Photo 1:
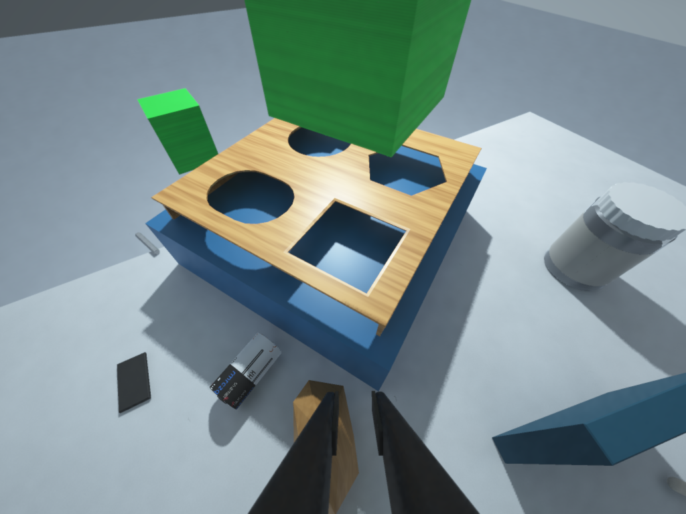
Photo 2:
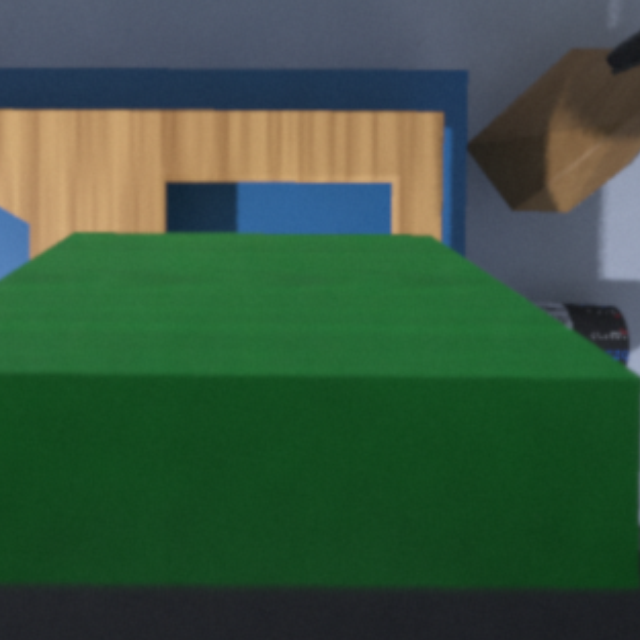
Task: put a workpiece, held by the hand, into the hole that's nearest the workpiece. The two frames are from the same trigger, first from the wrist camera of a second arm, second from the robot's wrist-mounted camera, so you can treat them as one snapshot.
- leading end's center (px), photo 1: (360, 106)
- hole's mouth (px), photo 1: (349, 240)
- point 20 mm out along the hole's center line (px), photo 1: (349, 220)
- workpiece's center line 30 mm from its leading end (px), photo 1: (365, 23)
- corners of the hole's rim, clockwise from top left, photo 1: (335, 199), (406, 229), (366, 293), (287, 251)
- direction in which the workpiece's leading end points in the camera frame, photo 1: [-0.01, 0.60, 0.80]
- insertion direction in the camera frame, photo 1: [-0.01, 0.60, 0.80]
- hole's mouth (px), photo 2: (277, 295)
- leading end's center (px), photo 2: (250, 408)
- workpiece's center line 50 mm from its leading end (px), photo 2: (248, 564)
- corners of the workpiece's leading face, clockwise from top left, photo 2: (74, 231), (430, 234), (424, 583), (75, 578)
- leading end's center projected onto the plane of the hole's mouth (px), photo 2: (252, 296)
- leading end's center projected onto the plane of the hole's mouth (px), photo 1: (353, 233)
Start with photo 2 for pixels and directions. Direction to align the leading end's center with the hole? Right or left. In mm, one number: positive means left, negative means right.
-7.0
